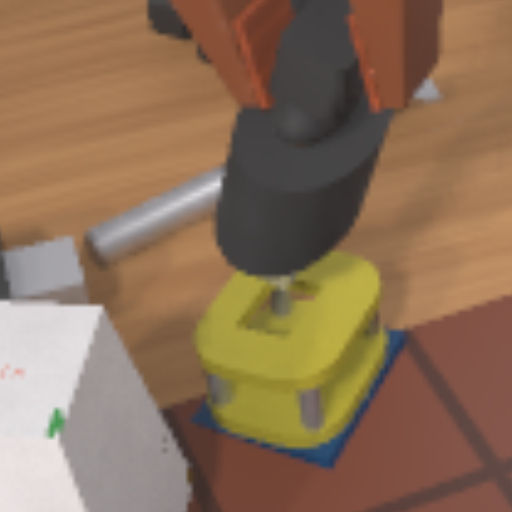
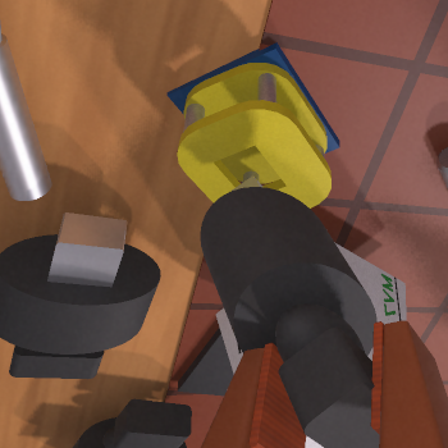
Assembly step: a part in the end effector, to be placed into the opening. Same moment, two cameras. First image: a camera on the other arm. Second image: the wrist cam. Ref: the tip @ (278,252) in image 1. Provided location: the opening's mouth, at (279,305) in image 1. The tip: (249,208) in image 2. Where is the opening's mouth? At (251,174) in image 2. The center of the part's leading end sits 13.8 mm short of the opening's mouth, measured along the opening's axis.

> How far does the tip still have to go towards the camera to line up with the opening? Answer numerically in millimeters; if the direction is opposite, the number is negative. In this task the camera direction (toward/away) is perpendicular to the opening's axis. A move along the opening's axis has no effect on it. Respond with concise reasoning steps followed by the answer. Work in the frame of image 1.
Image 1: tip at (278,252), opening at (279,305)
Image 2: tip at (249,208), opening at (251,174)
Let g be the gap along the axis, d the offset away from image 1's camera, and s the offset to the right in image 1
s ≈ 1.5 mm
In image 1 it looks 11.0 mm out along the axis: 0.76 g + 0.65 d = 11.0
In image 2 it looks 8.6 mm out along the axis: 0.71 g - 0.32 d - 0.63 s = 8.6
Solving: g = 13.8 mm, d = 0.8 mm
Answer: 0.8
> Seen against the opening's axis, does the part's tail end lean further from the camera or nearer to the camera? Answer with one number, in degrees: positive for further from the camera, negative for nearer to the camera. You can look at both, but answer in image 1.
-13
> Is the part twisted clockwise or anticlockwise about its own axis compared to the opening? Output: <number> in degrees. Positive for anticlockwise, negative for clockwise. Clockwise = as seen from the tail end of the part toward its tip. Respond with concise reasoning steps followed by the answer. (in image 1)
Across its tip, its midline runs from (253,240) to (302,264)
Matched to the opening, that would run from (253,240) to (302,264)
So it's rolled about 0°
Answer: 0
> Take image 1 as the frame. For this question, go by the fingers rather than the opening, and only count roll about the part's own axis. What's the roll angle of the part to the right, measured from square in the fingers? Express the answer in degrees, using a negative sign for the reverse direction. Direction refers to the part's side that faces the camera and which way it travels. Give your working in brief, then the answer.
Across its tip, its midline runs from (253,240) to (302,264)
Square in the fingers, that would run from (253,241) to (302,264)
So it's rolled about 1° to the left
Answer: -1
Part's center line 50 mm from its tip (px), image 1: (325,80)
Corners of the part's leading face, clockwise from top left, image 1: (271,216), (319,240), (284,290), (235,266)
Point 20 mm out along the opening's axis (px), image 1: (267,233)
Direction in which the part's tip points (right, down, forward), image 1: [-0.16, 0.54, 0.82]
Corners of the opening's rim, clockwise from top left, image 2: (213,162), (255,145), (286,186), (247,201)
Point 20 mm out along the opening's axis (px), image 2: (249,231)
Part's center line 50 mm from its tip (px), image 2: (328,360)
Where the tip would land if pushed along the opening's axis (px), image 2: (250,170)
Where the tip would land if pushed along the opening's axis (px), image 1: (286,301)
